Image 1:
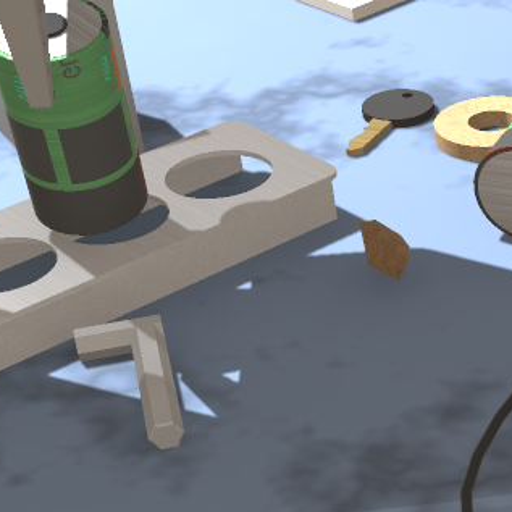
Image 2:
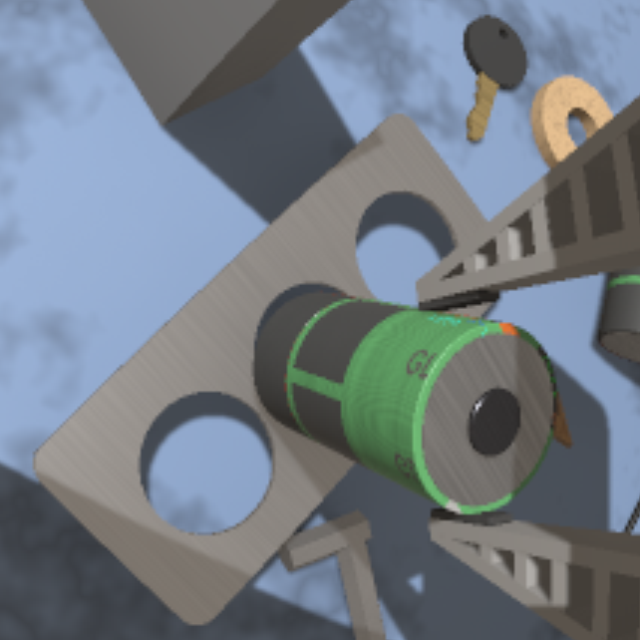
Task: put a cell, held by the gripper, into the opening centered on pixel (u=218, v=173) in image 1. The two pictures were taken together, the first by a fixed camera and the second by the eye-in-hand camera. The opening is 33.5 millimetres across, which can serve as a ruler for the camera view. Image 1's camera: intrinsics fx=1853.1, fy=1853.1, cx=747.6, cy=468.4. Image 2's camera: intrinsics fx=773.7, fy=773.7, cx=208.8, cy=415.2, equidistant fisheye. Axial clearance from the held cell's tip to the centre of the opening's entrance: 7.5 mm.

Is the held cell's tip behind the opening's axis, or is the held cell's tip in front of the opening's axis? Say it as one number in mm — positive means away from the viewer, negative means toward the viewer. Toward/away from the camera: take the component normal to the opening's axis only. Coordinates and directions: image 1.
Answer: -20.5

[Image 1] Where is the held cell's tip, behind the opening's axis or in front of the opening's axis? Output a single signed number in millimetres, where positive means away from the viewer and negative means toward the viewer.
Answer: -20.5

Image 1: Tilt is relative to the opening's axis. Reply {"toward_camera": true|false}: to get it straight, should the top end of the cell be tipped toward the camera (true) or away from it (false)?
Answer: {"toward_camera": false}

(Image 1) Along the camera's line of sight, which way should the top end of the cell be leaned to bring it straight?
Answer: Away from the camera

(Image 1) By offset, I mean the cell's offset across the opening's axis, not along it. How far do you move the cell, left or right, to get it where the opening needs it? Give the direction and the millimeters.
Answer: 38.7 mm right

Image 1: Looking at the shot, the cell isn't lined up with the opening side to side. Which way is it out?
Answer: Left
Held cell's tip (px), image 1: (91, 201)
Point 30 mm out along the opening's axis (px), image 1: (202, 86)
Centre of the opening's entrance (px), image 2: (410, 252)
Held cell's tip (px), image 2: (316, 362)
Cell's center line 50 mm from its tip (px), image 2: (452, 407)
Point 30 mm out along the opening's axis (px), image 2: (482, 233)
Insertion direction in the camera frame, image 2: [-0.33, -0.03, 0.94]
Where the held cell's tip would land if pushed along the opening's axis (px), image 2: (302, 363)
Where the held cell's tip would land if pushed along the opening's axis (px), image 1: (96, 223)
